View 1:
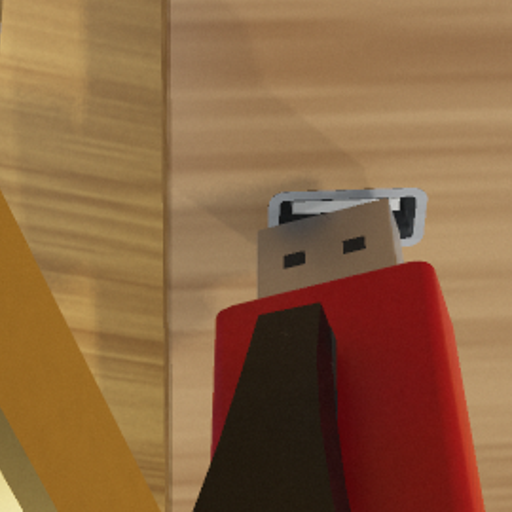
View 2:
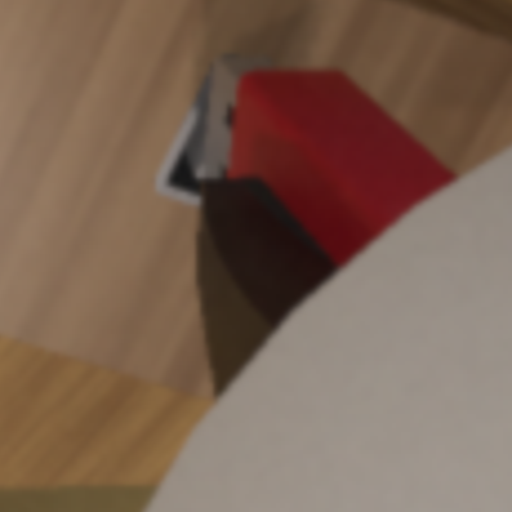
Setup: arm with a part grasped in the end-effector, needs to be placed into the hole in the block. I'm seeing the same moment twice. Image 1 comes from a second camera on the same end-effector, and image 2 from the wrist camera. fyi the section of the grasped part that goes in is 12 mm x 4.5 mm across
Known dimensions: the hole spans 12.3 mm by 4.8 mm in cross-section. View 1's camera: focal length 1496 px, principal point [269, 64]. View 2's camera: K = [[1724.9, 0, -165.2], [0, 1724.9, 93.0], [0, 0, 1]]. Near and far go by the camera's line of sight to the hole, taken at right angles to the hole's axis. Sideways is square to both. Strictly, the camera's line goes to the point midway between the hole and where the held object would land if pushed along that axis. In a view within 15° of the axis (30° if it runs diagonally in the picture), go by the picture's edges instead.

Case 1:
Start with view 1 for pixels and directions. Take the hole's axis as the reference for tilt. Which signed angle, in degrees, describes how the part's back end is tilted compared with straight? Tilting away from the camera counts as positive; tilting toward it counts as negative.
-3°

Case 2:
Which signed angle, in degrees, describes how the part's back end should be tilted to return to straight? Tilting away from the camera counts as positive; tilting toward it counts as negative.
+3°

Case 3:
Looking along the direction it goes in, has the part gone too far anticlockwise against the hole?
Yes

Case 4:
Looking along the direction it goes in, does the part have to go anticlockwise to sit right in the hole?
No

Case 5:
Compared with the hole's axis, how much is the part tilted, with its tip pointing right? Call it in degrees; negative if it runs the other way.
+5

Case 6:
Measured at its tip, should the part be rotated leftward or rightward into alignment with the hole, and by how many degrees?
Leftward, 5°

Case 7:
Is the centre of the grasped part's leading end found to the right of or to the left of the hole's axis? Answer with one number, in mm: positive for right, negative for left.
-1.8
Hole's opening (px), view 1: [347, 219]
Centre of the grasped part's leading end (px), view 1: [328, 232]
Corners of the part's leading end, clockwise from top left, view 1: [256, 229], [387, 195], [400, 235], [271, 267]
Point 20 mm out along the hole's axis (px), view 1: [382, 379]
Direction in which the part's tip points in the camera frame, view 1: [-0.01, -0.51, 0.86]
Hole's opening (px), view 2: [219, 132]
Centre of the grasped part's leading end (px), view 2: [232, 121]
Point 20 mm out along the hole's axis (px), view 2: [278, 248]
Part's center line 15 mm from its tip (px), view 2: [292, 193]
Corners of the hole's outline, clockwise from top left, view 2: [225, 61], [276, 79], [213, 200], [164, 184]
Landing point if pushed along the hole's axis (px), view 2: [228, 113]
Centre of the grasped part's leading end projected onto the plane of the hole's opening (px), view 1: [326, 220]
